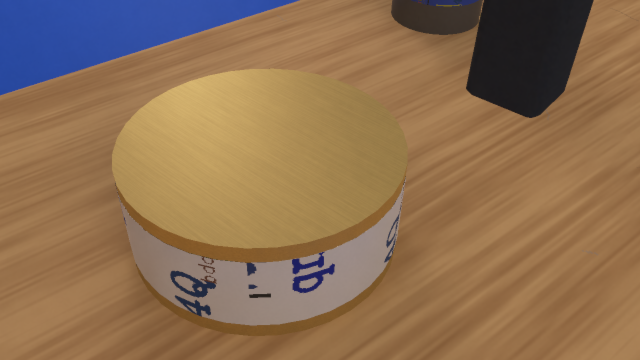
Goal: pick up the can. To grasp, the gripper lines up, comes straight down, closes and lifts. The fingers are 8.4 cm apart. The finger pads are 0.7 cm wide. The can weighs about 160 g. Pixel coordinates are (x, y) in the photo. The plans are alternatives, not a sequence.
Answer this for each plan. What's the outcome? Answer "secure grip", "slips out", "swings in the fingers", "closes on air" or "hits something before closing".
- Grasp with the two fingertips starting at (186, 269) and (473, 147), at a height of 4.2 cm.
closes on air
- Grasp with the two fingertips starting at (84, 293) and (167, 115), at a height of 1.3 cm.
slips out
